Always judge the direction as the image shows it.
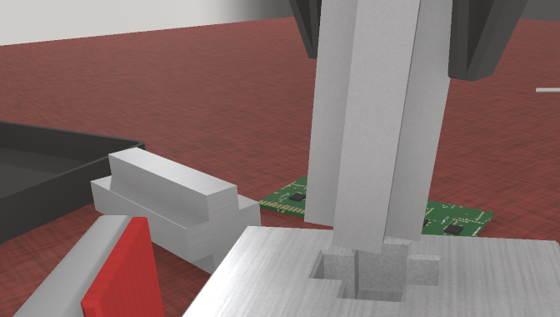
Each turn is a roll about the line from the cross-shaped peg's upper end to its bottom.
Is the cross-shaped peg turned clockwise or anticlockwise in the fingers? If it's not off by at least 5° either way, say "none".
anticlockwise
